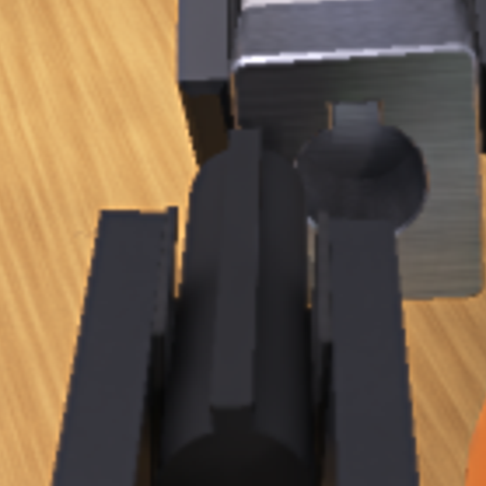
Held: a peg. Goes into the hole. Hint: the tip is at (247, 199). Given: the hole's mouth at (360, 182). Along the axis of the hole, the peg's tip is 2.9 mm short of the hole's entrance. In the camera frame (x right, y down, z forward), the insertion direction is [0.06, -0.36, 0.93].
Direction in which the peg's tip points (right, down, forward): [0.03, -0.36, 0.93]
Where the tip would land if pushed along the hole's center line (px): (249, 184)

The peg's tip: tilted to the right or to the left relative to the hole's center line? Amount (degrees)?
Left, 2°

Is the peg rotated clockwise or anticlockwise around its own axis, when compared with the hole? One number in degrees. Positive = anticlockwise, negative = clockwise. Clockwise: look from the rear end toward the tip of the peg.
-3

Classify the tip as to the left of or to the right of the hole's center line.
Left

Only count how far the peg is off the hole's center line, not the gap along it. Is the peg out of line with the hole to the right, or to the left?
left

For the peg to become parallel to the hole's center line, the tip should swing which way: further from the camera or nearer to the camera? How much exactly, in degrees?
0°
